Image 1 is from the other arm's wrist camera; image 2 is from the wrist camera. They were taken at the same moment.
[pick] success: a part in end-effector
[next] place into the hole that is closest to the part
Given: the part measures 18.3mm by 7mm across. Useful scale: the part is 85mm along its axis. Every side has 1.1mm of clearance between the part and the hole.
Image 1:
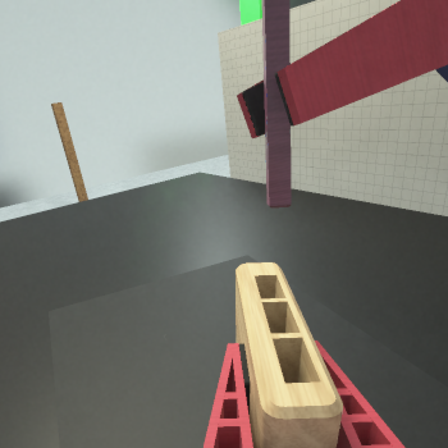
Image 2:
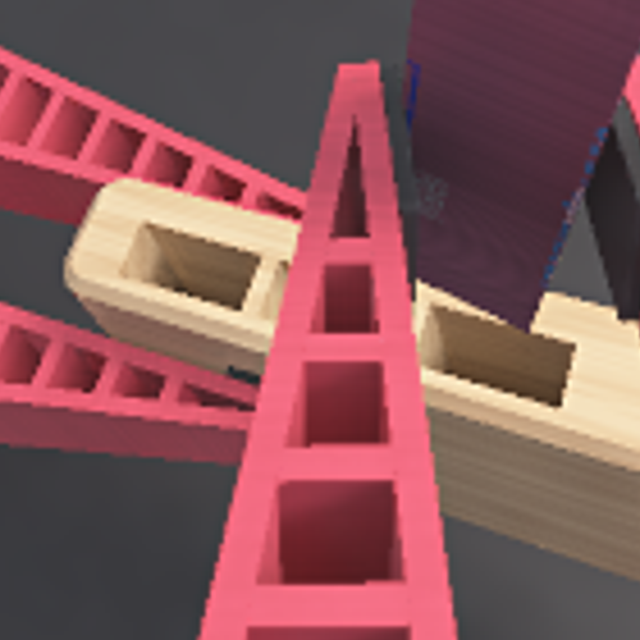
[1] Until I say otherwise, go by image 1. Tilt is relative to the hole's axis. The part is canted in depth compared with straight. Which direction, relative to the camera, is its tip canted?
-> Toward the camera

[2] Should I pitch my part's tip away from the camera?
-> Yes.

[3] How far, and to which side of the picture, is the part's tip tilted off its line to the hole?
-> 4° to the right

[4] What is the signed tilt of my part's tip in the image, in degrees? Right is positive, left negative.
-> 4°

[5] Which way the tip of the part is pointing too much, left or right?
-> It points too much to the right.

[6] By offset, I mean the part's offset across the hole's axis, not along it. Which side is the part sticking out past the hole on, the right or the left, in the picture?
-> right

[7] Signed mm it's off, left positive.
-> -1.9 mm

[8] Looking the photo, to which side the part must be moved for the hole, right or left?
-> Left
